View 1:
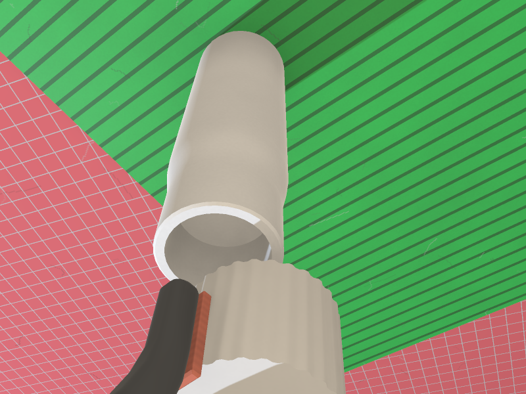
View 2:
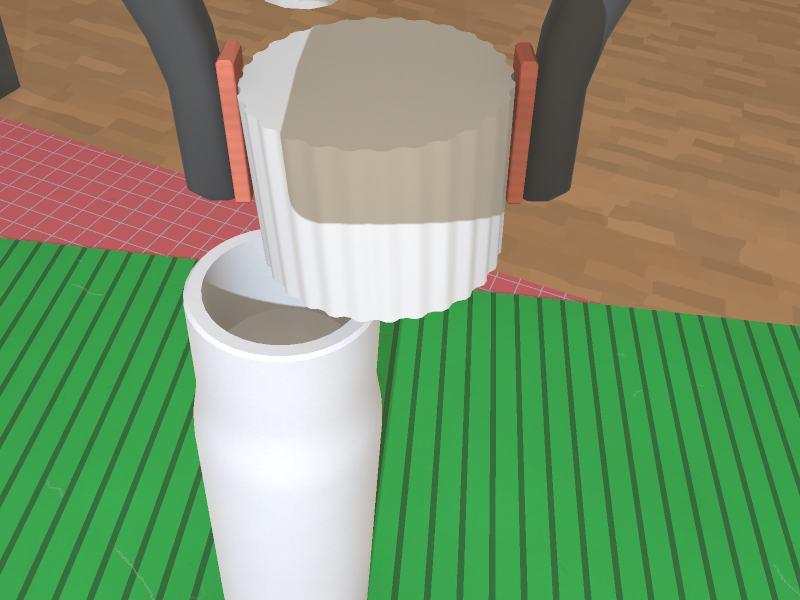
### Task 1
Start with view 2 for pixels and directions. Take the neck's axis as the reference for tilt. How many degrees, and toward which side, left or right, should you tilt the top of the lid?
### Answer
5 degrees, right

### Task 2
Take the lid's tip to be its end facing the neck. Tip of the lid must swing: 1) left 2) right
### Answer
1

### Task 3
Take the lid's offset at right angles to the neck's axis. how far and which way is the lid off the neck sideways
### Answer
16 mm right

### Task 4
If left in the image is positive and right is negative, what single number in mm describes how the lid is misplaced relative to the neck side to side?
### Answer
-16 mm

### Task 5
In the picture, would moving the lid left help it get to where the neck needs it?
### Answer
Yes
